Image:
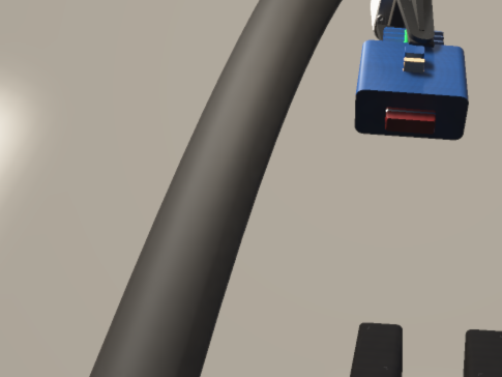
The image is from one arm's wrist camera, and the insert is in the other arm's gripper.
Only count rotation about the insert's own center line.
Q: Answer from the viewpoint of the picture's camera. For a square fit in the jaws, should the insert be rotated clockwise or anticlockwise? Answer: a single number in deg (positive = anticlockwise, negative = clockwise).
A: -8.7
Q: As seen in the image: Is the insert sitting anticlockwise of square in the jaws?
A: yes
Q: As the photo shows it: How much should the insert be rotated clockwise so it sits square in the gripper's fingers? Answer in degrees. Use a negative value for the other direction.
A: 8.7
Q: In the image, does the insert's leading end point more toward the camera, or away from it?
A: toward
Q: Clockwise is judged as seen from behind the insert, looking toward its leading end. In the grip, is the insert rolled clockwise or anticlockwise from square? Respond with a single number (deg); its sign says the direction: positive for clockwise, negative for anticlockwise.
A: 8.7
